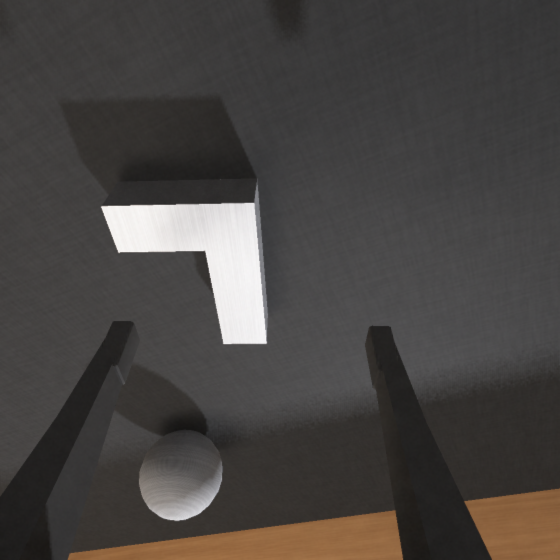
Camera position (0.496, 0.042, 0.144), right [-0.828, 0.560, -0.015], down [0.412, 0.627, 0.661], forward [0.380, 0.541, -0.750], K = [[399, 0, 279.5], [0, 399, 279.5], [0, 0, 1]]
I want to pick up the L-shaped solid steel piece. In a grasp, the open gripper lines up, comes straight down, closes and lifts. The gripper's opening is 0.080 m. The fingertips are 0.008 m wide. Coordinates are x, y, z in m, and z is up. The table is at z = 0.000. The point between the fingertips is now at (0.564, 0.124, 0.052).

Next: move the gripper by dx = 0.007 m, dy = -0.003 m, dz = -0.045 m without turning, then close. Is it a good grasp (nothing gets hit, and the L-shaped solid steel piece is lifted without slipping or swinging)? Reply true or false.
true

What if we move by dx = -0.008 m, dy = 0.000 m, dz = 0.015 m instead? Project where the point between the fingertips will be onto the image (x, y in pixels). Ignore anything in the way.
(268, 360)

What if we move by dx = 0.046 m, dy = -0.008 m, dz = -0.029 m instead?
(161, 311)

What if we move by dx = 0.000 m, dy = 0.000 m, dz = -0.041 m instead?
(258, 259)

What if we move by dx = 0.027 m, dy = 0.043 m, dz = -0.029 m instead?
(263, 357)

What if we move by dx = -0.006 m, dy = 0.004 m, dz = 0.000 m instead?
(273, 333)

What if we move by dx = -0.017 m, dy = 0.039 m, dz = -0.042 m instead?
(338, 298)

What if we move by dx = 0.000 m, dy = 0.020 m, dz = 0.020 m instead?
(283, 410)
